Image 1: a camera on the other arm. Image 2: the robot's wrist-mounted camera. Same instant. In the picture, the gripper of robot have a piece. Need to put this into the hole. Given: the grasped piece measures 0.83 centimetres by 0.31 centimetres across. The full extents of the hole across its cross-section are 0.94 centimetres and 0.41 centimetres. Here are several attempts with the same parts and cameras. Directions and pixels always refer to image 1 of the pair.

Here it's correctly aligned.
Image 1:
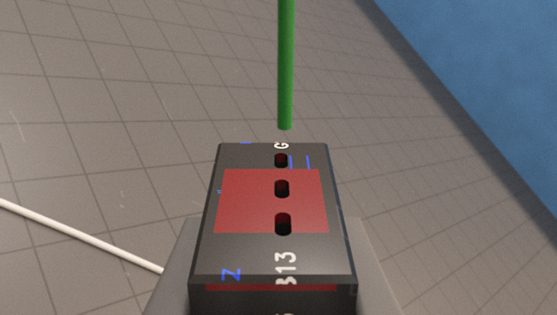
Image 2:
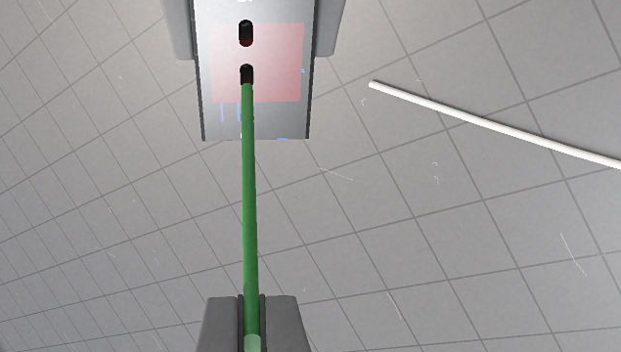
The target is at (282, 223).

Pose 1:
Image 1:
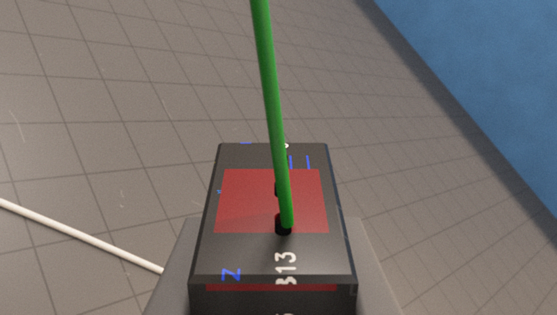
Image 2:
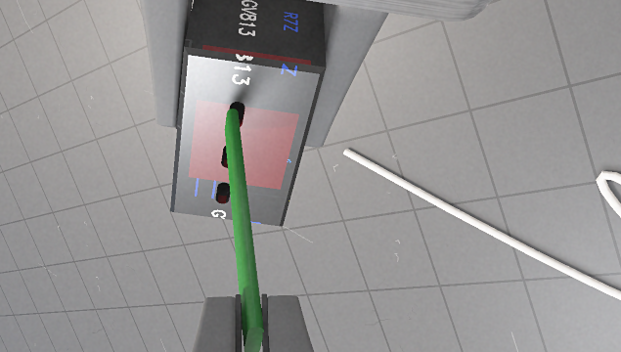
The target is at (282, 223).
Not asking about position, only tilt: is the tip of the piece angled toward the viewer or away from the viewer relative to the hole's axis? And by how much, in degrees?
away, 7°
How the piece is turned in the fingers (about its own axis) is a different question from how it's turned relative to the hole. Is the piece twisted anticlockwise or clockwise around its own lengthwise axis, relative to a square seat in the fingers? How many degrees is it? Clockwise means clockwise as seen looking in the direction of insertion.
clockwise, 8°
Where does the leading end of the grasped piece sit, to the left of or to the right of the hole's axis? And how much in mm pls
right, 1 mm
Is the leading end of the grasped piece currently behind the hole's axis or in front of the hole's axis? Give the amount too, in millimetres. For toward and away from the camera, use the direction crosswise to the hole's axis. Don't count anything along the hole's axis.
behind, 1 mm

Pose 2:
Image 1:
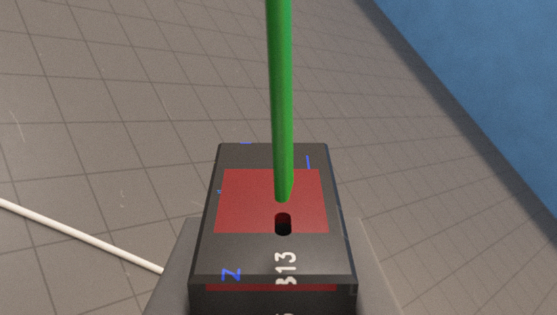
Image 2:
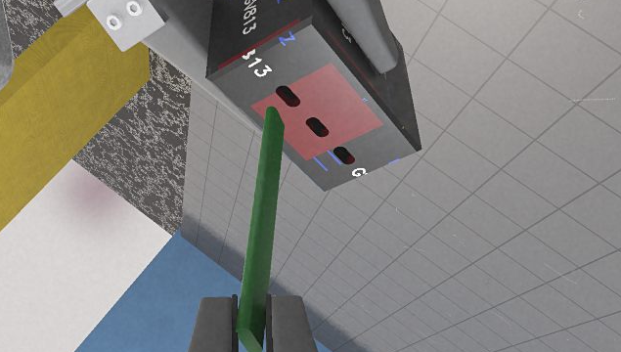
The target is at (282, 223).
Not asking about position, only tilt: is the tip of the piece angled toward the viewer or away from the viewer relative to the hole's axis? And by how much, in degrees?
away, 10°
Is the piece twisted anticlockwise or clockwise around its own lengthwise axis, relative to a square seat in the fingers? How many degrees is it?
anticlockwise, 23°
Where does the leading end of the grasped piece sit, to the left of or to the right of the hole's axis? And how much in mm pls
0 mm
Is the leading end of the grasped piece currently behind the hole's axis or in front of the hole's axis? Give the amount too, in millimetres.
in front, 6 mm

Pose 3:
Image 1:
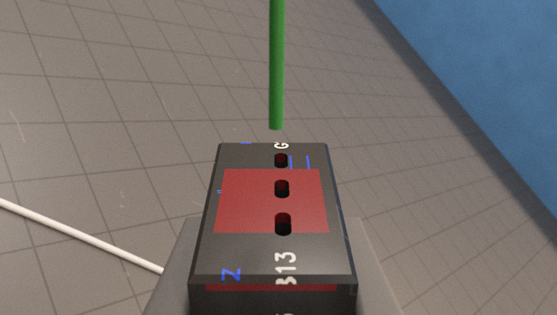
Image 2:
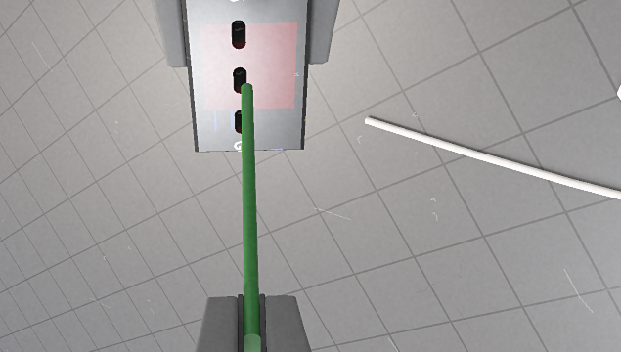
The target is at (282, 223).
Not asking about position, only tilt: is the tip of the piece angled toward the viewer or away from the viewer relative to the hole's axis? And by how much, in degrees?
toward, 6°
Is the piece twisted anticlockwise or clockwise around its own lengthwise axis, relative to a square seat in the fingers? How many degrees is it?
0°
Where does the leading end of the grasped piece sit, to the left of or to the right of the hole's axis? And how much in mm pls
left, 2 mm
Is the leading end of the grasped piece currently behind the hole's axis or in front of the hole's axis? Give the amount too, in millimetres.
behind, 3 mm

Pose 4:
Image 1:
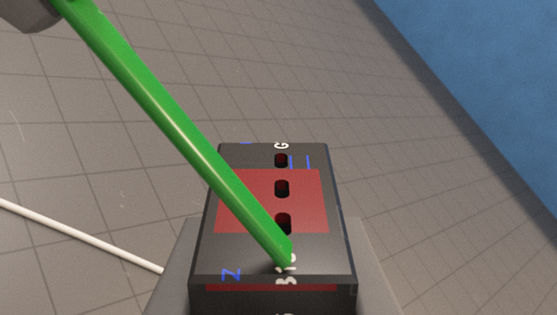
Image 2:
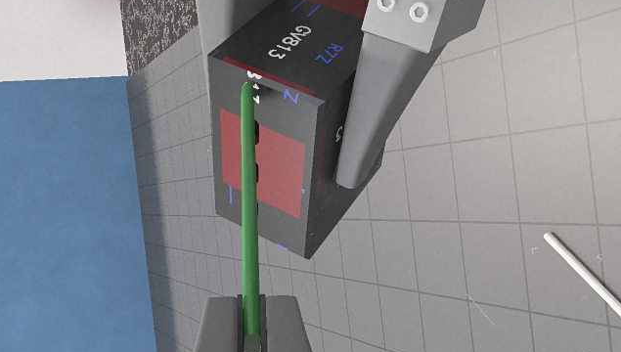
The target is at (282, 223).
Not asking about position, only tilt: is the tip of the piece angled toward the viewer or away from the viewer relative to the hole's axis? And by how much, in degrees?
toward, 2°
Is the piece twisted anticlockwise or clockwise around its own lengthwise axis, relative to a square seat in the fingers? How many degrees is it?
clockwise, 3°
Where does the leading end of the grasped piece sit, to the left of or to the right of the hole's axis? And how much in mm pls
right, 1 mm
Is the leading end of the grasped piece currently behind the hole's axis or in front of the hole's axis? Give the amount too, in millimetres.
in front, 13 mm

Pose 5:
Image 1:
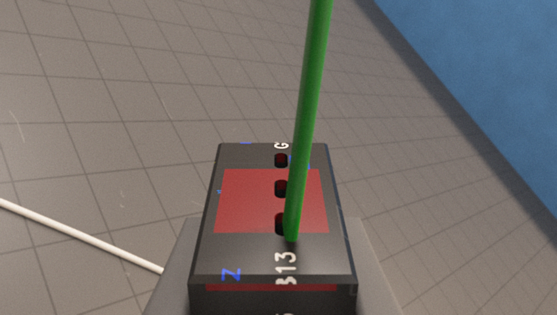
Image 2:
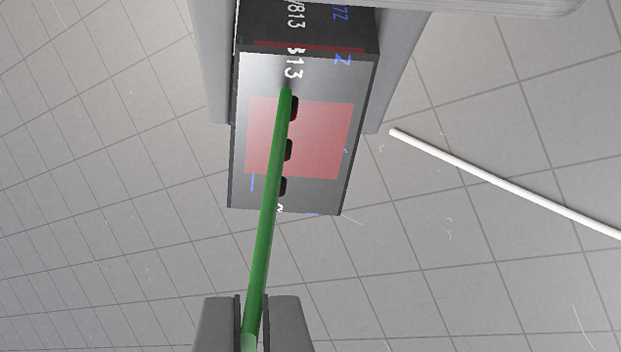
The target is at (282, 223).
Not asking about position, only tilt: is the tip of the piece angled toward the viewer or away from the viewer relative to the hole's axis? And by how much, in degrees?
0°
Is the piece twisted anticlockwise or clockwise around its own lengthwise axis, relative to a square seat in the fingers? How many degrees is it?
0°
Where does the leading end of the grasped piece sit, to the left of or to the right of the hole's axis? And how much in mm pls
right, 2 mm
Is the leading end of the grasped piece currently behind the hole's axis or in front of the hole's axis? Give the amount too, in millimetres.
in front, 4 mm
